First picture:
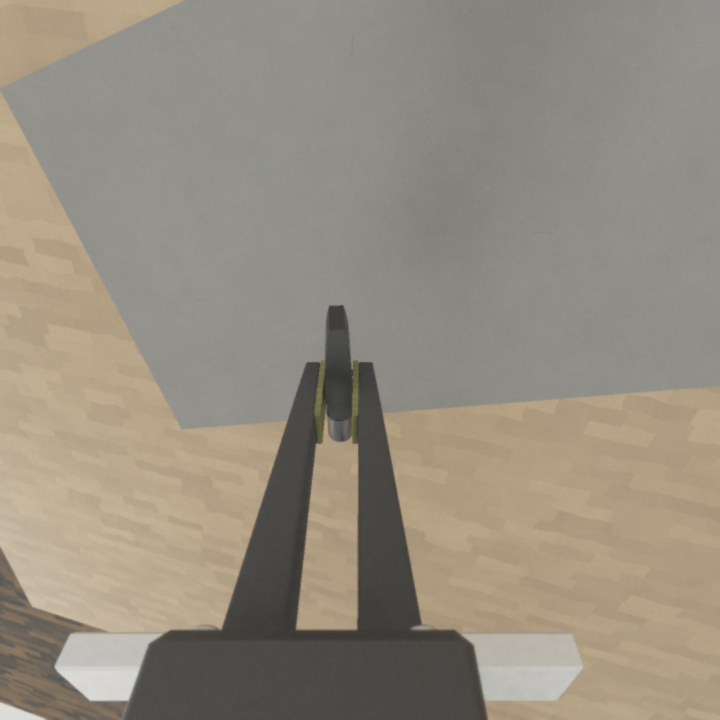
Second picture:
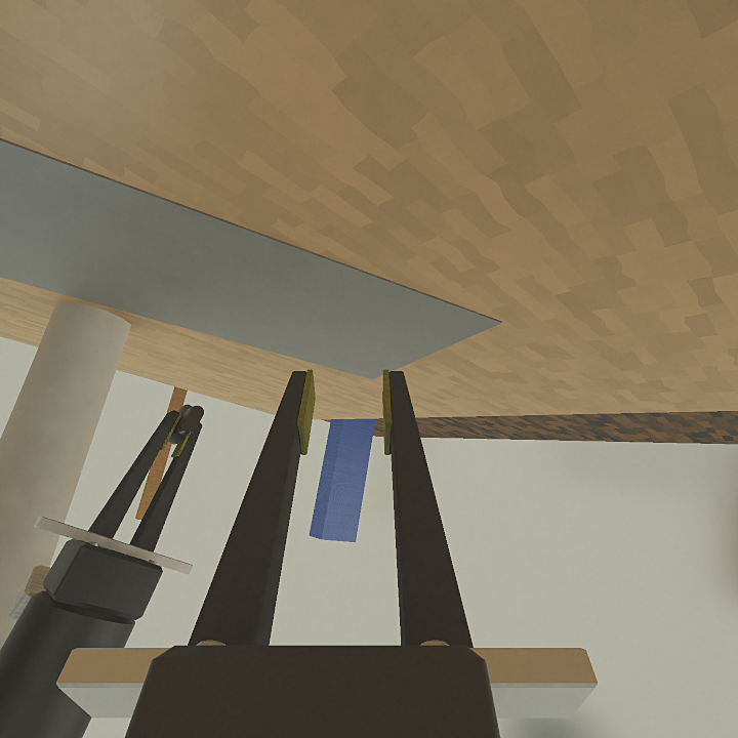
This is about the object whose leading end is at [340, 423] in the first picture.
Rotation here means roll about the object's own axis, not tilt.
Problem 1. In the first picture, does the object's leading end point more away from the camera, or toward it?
away
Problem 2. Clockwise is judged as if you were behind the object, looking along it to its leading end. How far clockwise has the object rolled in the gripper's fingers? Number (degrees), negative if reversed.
-3.1
